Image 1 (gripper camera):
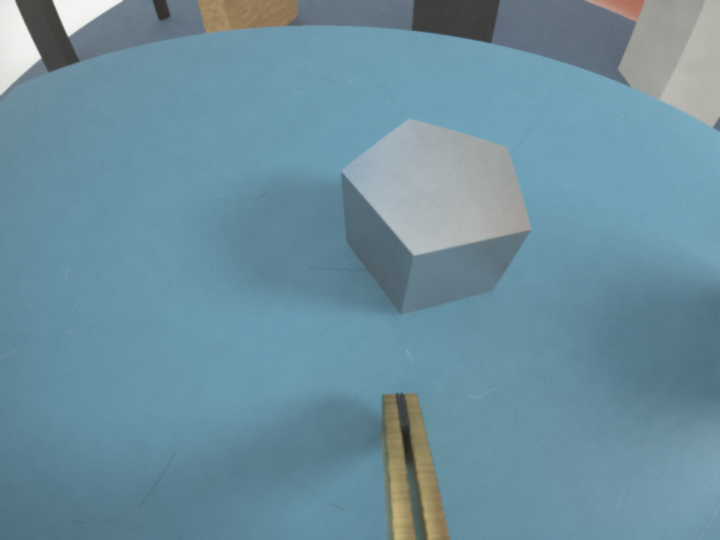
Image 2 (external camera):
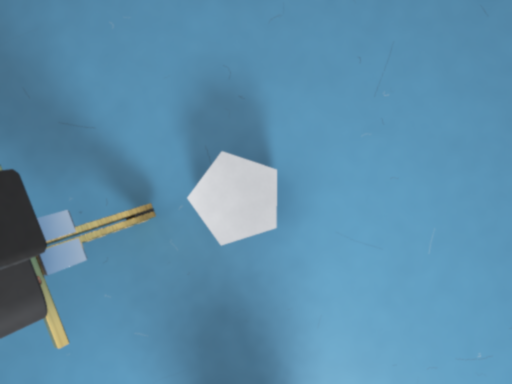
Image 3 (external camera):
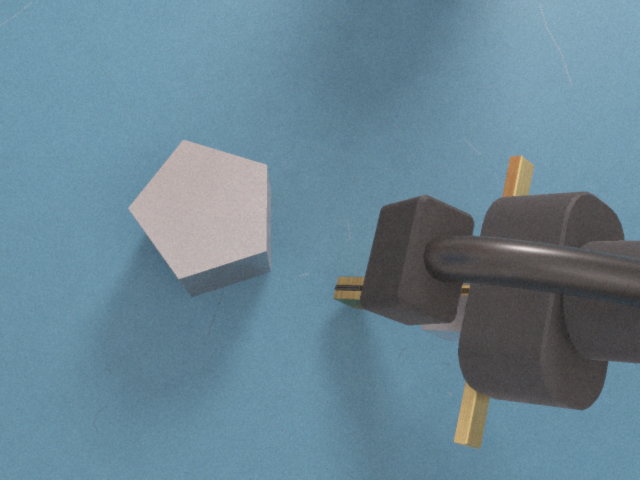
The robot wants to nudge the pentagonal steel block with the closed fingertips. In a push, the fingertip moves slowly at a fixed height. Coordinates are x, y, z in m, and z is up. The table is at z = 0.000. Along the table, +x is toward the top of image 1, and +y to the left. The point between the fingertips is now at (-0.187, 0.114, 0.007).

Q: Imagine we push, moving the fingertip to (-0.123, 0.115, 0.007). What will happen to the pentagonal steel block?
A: It slides, and turns clockwise by about 30° (seen from above).

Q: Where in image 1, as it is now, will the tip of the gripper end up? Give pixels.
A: (387, 238)

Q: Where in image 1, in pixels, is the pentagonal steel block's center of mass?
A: (433, 215)
